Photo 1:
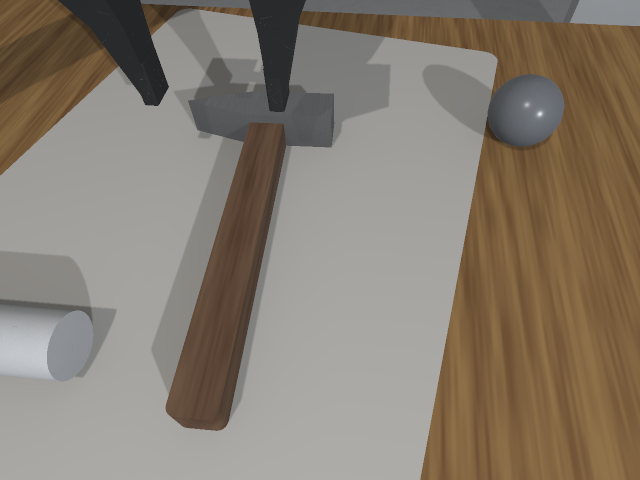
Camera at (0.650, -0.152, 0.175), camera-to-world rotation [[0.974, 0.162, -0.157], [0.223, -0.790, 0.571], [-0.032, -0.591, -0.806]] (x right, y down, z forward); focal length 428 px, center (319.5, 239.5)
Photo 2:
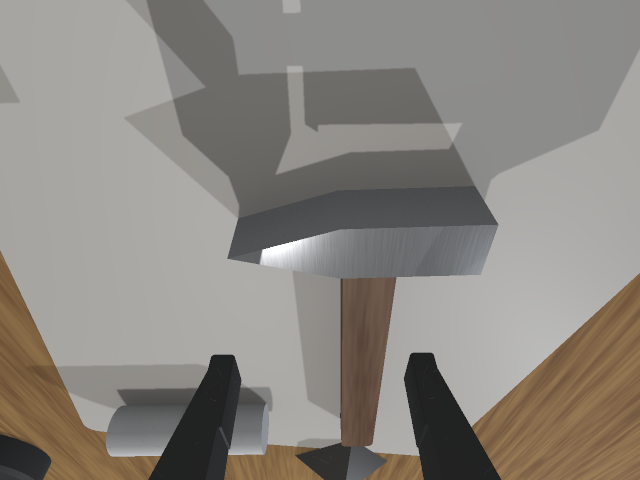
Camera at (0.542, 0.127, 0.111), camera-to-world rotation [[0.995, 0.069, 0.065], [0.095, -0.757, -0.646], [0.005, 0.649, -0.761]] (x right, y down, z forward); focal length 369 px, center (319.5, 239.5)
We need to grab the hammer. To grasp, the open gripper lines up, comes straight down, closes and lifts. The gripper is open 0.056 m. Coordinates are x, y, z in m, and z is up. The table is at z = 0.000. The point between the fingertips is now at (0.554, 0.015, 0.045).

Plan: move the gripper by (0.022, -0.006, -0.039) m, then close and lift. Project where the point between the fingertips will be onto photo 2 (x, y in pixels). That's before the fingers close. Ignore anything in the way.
(370, 294)

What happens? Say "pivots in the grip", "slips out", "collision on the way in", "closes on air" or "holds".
holds

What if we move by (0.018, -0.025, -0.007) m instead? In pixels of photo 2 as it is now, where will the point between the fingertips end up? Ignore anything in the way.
(360, 387)

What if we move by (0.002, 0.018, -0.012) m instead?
(332, 304)
